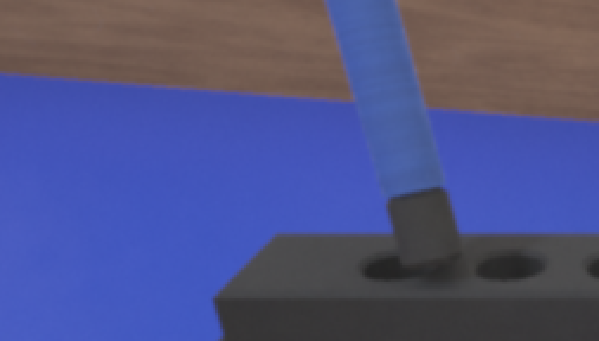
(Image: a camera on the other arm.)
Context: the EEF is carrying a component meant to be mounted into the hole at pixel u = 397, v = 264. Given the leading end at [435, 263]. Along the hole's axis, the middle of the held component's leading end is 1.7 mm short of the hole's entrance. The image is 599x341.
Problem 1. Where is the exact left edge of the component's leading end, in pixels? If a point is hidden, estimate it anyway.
[411, 269]

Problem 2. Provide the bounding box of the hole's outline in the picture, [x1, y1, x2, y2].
[361, 250, 433, 278]

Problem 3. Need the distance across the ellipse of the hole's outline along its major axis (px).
72 px

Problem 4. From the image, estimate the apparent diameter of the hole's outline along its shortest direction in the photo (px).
27 px

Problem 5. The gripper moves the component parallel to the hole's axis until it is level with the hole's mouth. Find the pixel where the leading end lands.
[436, 274]

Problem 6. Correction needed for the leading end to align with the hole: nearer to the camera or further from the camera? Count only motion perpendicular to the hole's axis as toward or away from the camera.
further

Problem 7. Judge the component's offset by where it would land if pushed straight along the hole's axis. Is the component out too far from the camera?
No

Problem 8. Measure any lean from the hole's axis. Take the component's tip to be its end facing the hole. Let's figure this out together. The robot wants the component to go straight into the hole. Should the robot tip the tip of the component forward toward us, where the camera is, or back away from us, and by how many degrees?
Back away from us, 18.8 degrees.

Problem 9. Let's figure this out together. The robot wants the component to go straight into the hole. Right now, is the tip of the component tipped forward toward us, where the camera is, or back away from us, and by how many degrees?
Forward toward us, 18.8 degrees.

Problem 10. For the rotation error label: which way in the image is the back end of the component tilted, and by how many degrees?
Left, 7.0°

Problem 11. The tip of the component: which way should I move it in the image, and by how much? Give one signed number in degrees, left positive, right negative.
7.0°

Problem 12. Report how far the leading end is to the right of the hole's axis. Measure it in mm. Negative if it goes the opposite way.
5.6

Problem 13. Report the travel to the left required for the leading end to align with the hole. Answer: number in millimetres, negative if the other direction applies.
5.6
